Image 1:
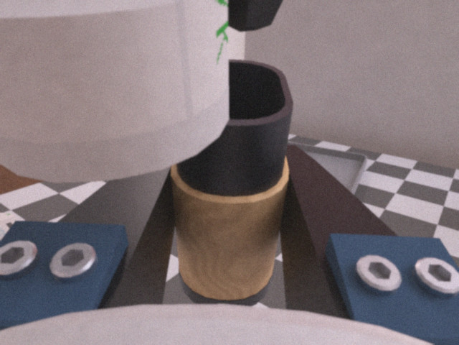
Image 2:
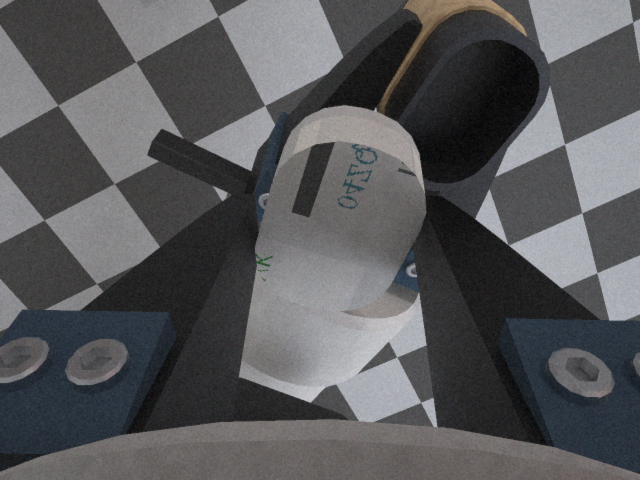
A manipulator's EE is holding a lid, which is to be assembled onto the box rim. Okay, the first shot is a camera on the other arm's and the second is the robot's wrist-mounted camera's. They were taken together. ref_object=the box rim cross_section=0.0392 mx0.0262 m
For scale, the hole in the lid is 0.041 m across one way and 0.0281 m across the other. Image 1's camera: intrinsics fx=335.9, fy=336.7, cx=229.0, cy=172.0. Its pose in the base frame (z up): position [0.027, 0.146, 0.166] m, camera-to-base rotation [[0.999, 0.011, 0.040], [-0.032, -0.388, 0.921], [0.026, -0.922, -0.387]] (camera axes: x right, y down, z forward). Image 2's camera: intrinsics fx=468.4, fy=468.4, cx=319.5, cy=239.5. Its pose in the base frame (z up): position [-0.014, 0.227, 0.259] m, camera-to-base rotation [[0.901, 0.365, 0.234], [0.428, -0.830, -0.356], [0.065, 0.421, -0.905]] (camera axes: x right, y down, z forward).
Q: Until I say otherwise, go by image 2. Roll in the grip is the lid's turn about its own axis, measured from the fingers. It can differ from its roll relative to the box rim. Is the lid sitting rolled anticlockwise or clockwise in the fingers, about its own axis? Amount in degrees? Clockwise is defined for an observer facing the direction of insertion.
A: clockwise, 17°
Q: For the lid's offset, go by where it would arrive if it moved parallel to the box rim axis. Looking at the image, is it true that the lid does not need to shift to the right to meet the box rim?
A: No
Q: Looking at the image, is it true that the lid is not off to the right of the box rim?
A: Yes
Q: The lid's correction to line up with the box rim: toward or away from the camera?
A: Toward
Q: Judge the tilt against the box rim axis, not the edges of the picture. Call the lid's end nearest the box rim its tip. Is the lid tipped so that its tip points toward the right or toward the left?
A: Its tip points toward the right.
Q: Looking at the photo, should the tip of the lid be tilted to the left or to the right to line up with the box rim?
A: To the left.
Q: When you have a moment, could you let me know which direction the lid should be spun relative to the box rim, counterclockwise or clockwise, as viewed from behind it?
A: Clockwise
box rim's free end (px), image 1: [233, 85]
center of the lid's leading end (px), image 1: [121, 91]
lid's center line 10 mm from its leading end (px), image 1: [105, 23]
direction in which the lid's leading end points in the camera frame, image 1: [0.01, 0.78, 0.63]
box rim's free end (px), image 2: [465, 118]
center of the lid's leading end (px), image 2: [340, 195]
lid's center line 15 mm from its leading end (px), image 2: [335, 234]
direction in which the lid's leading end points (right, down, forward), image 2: [0.10, -0.62, 0.78]
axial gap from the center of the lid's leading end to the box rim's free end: 9 mm
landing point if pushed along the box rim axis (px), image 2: [340, 176]
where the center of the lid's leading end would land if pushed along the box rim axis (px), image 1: [129, 141]
